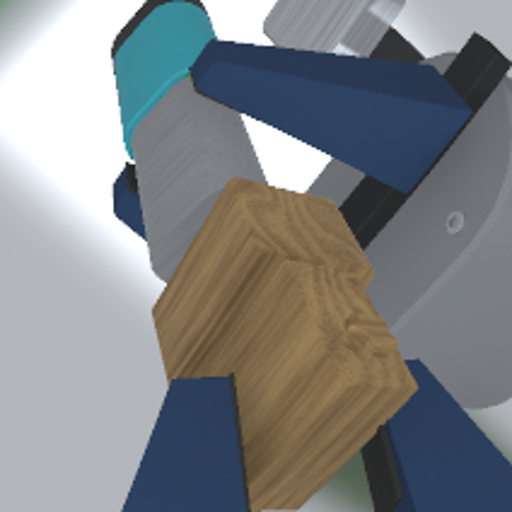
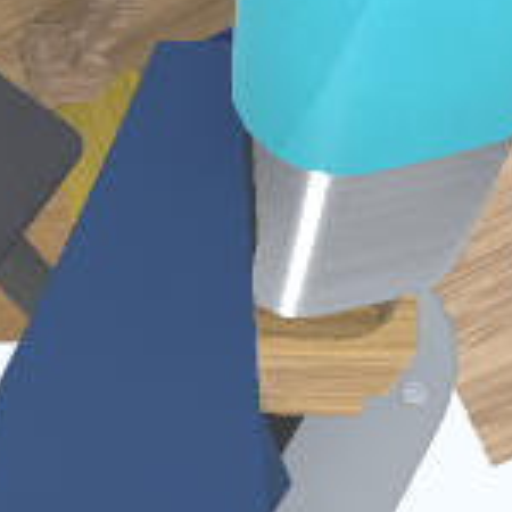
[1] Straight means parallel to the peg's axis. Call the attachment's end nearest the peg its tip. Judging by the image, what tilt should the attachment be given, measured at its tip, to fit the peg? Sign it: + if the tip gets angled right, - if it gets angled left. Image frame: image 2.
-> -2°

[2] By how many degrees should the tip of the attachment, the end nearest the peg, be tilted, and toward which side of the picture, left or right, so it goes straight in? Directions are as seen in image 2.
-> 2° to the left

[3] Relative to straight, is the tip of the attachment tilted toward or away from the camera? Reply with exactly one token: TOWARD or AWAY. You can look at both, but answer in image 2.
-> AWAY

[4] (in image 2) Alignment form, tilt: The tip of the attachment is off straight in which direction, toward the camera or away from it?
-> The tip is off straight by 3° away from the camera.

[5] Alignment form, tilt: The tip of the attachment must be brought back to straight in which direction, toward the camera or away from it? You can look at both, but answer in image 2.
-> The tip must be brought back 3° toward the camera.

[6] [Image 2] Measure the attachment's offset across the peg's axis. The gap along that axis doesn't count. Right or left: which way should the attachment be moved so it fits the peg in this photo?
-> right

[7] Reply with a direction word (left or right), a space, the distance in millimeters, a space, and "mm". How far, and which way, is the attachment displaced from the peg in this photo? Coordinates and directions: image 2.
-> left 5.0 mm
